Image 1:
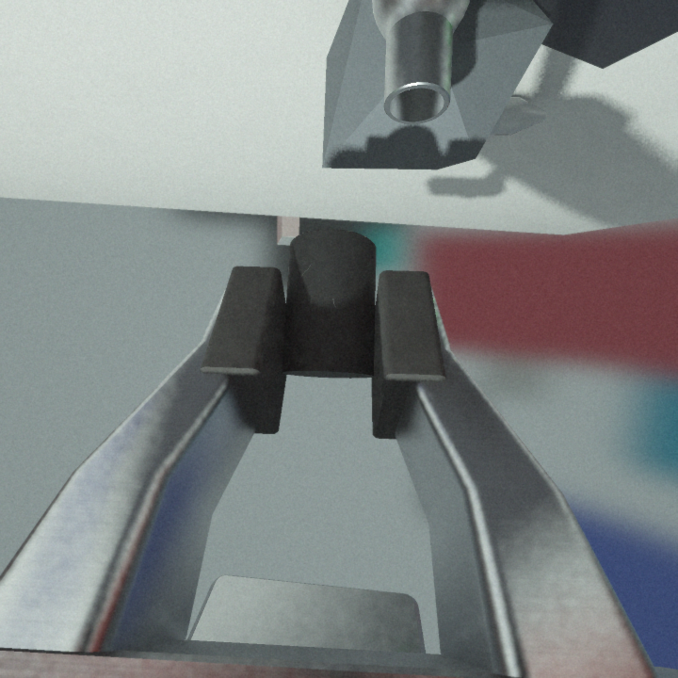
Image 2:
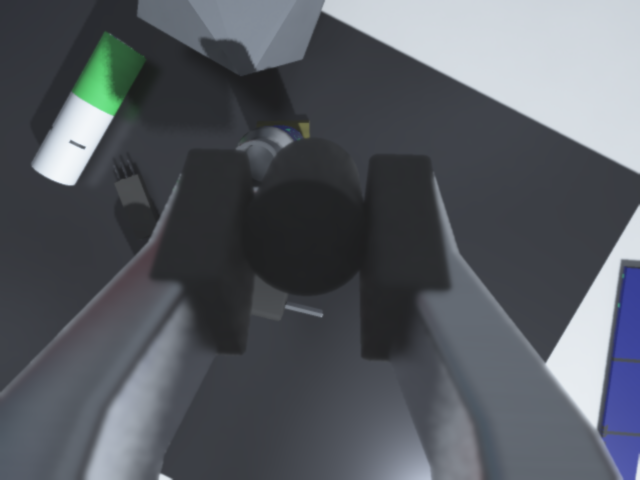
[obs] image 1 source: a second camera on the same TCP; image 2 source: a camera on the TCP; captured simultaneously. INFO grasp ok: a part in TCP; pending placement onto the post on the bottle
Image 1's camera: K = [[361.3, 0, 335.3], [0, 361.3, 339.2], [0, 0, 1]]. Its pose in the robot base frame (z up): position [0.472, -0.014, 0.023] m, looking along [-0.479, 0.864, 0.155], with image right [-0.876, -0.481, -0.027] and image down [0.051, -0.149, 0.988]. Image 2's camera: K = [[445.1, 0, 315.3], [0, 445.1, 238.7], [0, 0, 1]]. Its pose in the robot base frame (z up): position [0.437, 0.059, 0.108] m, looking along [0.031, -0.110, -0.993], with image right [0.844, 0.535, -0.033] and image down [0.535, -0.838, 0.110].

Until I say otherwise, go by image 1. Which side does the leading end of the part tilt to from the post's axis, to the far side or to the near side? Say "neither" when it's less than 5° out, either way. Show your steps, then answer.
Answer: If it were straight, the part would be seen about 77° from end-on
It's seen about 66° from end-on
Its tail end leans 77 - 66 = 11° to the near side, so its leading end points to the far side
Final answer: Far side

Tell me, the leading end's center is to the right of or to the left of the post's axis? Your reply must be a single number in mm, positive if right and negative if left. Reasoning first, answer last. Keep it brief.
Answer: Leading end at [333, 248], post at [416, 106]
Gap along the axis ≈ 31.9 mm
Pushed straight on, it lands at [338, 104]
Its miss has a component of 77.9 px left
Scale that way ≈ 4.54 px/mm
Offset = 77.9 / 4.54 = 17.2 mm
Final answer: -17.2
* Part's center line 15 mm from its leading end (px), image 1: [330, 313]
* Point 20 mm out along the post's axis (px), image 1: [412, 197]
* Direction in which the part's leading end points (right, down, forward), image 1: [0.04, -0.99, 0.17]
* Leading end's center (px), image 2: [313, 183]
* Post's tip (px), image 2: [255, 166]
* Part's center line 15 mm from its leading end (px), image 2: [309, 209]
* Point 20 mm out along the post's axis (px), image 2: [241, 174]
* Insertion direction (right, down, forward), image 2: [0.03, -0.25, 0.97]
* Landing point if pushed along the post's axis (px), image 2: [317, 168]
